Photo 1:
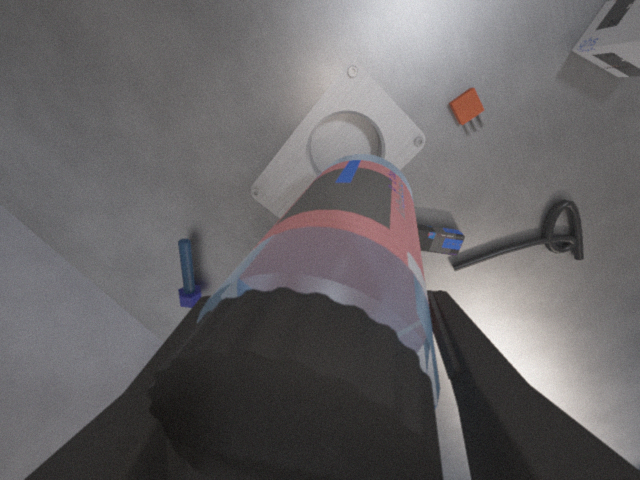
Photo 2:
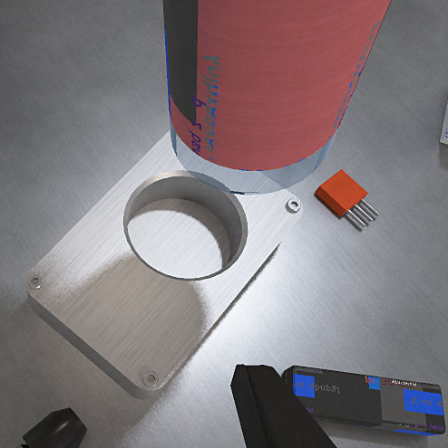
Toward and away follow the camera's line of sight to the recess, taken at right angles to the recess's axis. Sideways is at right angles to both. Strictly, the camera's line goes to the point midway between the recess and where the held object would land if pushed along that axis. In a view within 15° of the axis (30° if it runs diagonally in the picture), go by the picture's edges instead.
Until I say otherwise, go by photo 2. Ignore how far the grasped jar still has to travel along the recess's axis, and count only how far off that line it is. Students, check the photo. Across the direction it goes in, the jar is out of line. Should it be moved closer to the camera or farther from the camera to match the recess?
Farther

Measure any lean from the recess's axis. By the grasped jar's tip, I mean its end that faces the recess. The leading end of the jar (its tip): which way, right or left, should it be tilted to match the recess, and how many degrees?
Left, 10°

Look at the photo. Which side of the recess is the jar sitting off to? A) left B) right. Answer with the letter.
B
